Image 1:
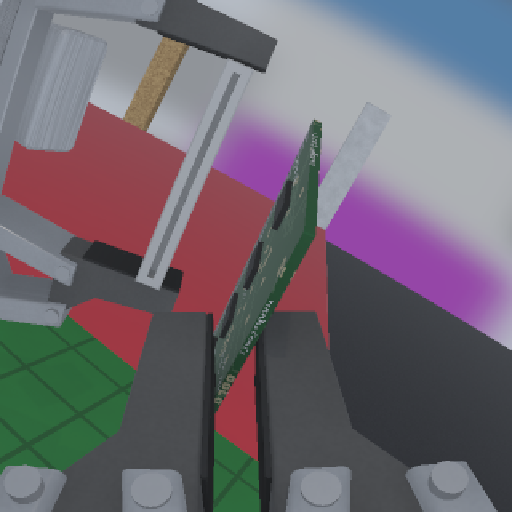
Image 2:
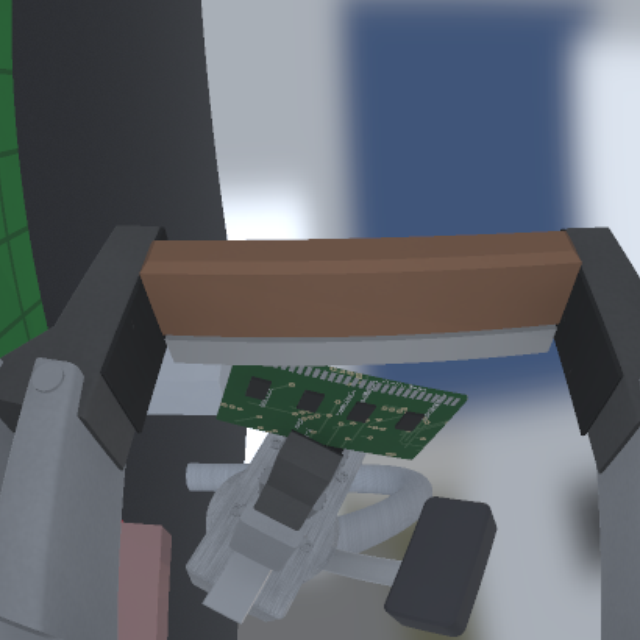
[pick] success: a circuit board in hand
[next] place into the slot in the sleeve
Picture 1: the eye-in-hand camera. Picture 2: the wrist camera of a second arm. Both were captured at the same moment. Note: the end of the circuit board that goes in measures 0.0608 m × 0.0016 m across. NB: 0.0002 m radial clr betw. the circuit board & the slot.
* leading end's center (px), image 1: [258, 244]
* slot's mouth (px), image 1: [190, 179]
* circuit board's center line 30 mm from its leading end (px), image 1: [236, 349]
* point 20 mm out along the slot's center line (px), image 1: [184, 196]
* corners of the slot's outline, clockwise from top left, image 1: [232, 74], [239, 77], [154, 277], [147, 274]
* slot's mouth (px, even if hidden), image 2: [362, 349]
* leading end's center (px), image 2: [359, 375]
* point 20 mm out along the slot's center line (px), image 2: [361, 407]
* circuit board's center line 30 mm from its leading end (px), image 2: [323, 431]
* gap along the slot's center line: 3.43 cm
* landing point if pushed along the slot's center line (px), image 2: [359, 278]
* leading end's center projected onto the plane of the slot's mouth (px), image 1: [253, 205]
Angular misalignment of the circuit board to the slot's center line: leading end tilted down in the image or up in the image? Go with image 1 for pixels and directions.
up
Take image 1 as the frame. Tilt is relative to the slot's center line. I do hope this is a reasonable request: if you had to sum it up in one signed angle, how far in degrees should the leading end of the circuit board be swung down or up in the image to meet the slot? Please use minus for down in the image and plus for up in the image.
-18°
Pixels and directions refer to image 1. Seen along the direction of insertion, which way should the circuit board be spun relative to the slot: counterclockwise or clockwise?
It should be spun clockwise.
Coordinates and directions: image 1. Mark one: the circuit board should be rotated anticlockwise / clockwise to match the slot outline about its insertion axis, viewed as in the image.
clockwise
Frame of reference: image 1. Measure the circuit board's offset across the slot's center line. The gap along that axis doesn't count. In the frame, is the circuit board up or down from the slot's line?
It's down from the line in the frame.
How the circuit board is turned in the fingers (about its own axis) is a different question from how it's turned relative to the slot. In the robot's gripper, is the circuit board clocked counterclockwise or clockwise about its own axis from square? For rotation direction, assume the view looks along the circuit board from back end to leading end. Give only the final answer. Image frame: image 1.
clockwise
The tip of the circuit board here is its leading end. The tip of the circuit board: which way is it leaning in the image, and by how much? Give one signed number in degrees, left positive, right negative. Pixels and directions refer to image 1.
-9°
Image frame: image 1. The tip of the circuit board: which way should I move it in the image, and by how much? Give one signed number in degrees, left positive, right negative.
9°
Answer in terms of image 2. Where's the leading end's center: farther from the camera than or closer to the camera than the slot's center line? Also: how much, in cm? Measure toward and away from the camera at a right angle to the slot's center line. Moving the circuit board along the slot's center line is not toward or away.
farther, 1.80 cm
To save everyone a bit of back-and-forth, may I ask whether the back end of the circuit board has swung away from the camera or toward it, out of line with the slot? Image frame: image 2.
Toward
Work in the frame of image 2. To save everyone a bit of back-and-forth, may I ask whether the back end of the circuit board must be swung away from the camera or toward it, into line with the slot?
Away
